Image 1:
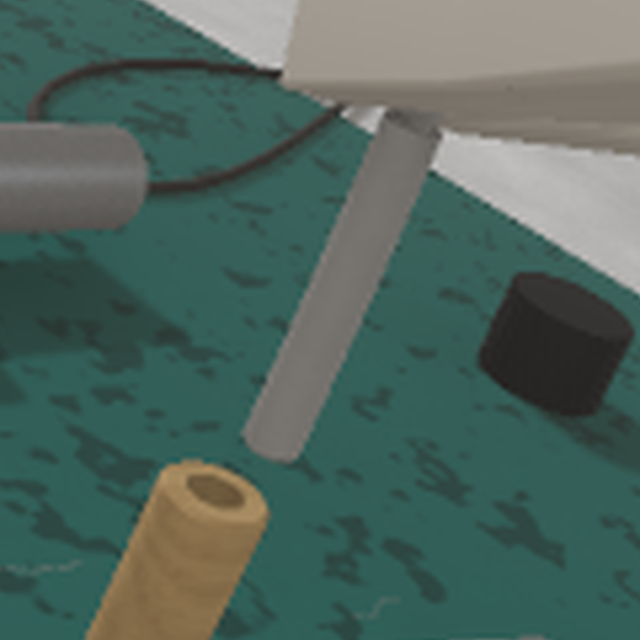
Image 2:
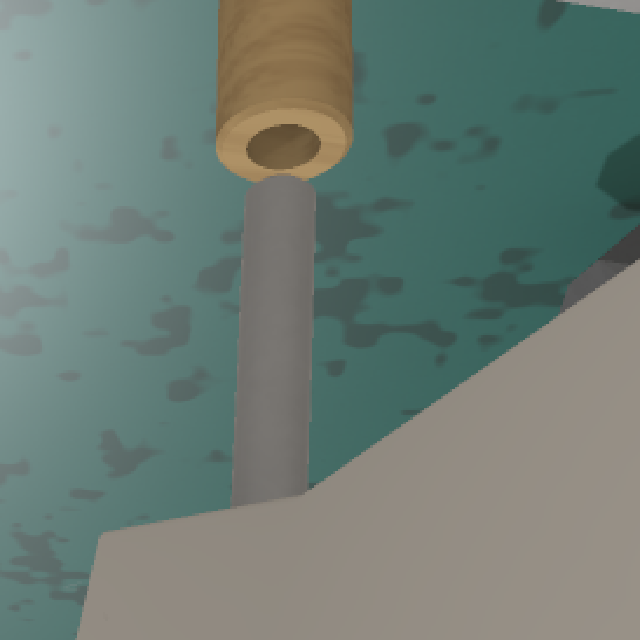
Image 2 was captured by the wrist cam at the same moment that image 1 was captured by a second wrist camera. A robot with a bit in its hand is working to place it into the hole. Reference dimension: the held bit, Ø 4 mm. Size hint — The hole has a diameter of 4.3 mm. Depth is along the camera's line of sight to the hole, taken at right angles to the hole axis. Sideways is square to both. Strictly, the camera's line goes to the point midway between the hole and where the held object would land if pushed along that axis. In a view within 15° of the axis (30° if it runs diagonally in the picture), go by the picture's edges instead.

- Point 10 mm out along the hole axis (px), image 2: [282, 286]
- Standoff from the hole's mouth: 5 mm
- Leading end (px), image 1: [268, 448]
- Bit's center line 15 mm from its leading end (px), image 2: [272, 414]
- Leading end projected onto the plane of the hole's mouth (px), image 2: [281, 125]
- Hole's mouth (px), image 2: [283, 147]

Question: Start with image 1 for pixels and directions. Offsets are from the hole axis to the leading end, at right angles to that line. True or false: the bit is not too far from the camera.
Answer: True

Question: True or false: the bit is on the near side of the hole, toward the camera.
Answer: True
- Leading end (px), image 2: [280, 191]

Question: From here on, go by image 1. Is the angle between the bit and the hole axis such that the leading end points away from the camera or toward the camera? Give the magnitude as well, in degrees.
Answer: Toward, 1°
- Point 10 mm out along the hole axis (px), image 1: [274, 365]
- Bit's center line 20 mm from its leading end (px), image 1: [391, 174]
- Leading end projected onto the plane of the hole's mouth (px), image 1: [240, 508]
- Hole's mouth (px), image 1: [216, 491]

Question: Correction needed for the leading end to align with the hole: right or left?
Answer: Left

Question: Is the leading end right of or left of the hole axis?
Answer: Right
